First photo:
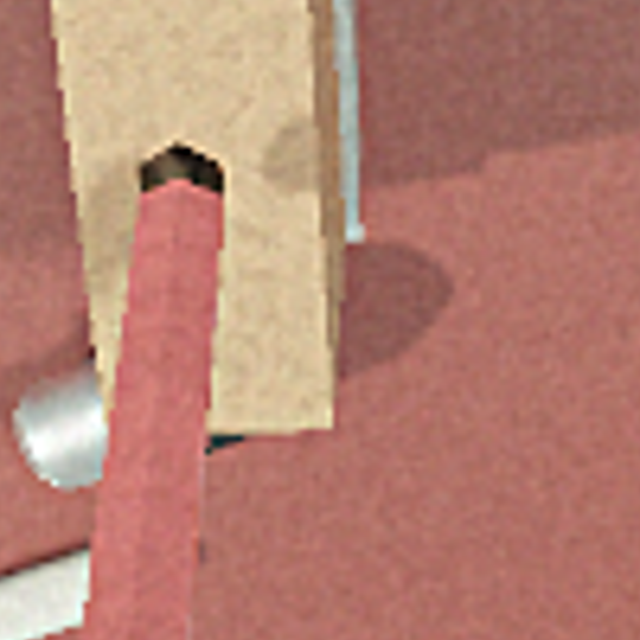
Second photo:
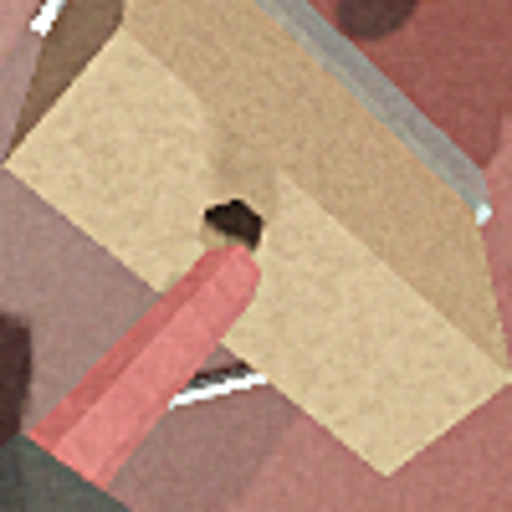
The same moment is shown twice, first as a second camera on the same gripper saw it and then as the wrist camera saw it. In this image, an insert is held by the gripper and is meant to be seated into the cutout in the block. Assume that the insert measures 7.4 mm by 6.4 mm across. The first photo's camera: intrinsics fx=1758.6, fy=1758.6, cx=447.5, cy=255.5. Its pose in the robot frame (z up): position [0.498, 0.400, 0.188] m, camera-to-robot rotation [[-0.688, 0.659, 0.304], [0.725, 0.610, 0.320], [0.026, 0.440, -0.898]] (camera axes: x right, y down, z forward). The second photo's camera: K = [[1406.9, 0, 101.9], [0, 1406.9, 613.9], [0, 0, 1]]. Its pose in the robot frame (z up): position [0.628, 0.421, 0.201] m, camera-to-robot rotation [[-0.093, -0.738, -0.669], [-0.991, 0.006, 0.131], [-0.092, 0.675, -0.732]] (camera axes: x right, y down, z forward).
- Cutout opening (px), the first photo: [181, 186]
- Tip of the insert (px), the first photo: [181, 213]
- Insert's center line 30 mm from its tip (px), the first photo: [149, 522]
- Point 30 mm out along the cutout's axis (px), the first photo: [132, 367]
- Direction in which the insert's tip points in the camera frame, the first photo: [-0.04, -0.70, 0.72]
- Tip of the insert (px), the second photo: [230, 275]
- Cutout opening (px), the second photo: [231, 230]
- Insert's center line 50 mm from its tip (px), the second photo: [71, 455]
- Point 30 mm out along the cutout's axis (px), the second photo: [223, 378]
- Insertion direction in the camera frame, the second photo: [0.09, -0.68, 0.73]
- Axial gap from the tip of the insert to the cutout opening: 8 mm
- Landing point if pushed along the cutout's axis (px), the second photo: [231, 242]
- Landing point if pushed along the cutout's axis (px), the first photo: [192, 175]
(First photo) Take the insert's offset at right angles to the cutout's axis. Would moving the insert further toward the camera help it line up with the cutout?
No
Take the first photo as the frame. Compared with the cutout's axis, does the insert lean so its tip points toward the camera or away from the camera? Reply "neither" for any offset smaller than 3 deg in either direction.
Toward
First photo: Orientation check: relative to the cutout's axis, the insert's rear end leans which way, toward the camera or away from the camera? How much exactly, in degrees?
Away, 17 deg
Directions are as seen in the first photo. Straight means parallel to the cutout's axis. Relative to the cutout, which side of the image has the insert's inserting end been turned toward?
Left
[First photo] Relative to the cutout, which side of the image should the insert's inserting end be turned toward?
Right
